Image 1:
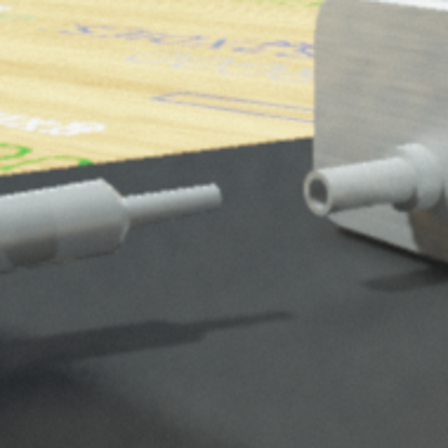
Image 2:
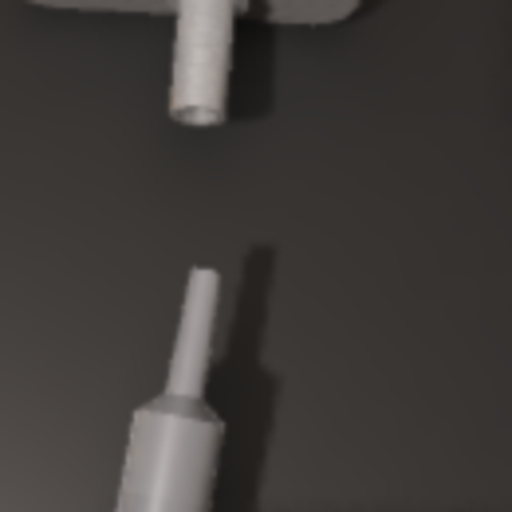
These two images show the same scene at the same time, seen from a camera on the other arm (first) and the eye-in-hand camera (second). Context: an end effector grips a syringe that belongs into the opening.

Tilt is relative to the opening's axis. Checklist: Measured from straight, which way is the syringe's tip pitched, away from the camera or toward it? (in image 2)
The tip is pitched 3° toward the camera.
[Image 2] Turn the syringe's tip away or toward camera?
away
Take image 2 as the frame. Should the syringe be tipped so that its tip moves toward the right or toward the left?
Its tip should move toward the left.
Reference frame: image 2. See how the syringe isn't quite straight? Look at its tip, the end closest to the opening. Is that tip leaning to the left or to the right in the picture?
Right
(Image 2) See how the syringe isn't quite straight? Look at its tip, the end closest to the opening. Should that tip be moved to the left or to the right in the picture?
Left
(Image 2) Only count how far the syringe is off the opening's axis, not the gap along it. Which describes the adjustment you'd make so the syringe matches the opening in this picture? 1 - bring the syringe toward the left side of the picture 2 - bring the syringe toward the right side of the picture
1
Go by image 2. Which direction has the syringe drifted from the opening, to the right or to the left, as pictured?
It has drifted to the right.
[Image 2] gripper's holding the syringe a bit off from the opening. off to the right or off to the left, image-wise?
to the right
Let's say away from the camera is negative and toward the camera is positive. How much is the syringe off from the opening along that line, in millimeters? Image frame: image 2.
+3.0 mm
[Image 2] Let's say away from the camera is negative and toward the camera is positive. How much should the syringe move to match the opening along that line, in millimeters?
-3.0 mm
